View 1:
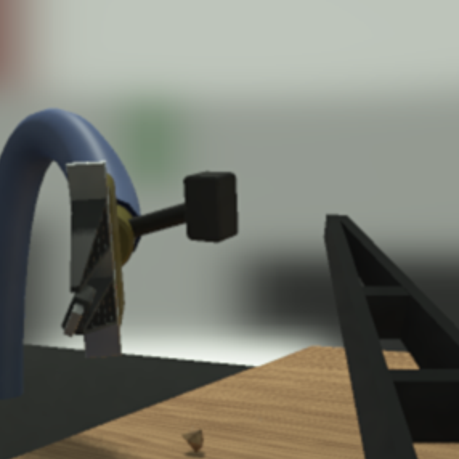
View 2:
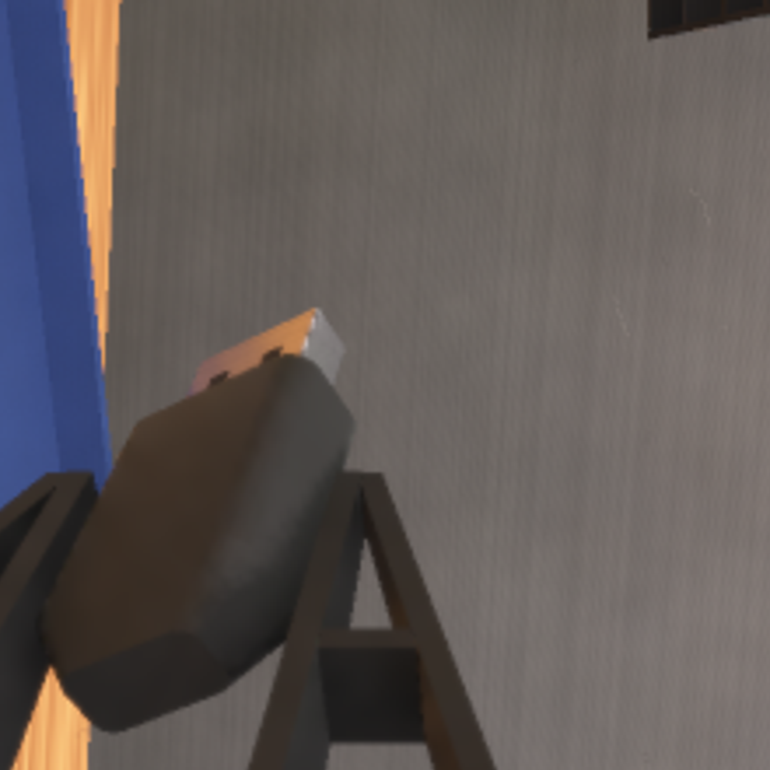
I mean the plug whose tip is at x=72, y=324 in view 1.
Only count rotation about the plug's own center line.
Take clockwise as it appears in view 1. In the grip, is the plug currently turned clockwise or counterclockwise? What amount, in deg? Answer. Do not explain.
Clockwise, 27 degrees
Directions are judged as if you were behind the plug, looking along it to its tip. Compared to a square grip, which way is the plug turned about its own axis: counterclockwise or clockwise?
Counterclockwise
